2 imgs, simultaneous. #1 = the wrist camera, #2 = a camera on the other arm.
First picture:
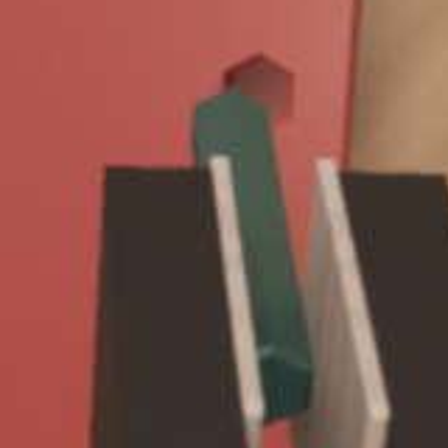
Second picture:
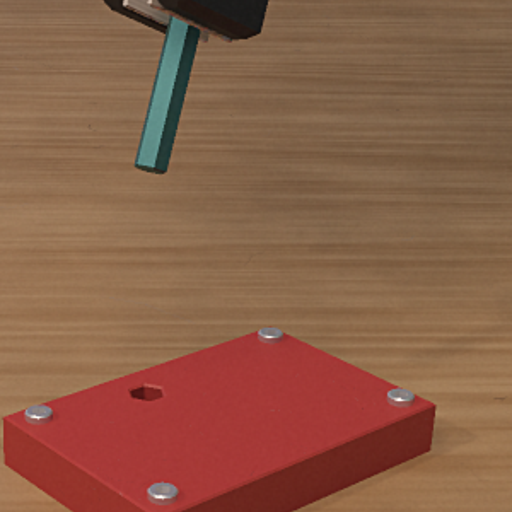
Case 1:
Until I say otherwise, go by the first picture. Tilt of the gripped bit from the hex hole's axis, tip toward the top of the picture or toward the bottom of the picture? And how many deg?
26.2° up

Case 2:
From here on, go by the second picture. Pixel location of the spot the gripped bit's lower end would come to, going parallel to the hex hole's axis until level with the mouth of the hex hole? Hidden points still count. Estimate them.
(144, 387)

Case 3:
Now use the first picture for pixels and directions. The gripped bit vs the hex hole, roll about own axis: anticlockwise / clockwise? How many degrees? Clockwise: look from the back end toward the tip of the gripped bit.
0.8° clockwise

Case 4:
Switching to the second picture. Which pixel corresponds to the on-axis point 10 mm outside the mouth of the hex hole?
(148, 351)

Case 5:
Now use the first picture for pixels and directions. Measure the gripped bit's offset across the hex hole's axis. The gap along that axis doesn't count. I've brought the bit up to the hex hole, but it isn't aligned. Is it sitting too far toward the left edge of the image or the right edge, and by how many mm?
The right edge, 1.9 mm

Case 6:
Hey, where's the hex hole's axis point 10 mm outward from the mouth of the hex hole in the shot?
(248, 97)

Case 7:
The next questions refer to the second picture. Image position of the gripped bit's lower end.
(149, 170)

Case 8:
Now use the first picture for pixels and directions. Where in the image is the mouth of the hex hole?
(256, 94)

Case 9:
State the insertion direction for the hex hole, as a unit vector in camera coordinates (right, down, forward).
[0.21, -0.11, 0.97]

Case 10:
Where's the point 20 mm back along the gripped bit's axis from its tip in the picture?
(246, 243)

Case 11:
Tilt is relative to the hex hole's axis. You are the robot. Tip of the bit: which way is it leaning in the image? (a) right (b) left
b

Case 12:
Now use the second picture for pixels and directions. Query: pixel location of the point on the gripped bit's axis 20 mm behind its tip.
(172, 76)

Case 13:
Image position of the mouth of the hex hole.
(147, 392)

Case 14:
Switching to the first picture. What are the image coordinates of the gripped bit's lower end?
(228, 122)

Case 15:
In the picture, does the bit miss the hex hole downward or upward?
It misses downward in the picture.

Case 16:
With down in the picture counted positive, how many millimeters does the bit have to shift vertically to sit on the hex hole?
-1.1 mm

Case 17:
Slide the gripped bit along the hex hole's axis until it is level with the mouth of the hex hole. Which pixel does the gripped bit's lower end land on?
(274, 105)

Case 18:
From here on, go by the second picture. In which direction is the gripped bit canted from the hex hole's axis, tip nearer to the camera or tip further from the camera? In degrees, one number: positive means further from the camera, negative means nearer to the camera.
-25.5
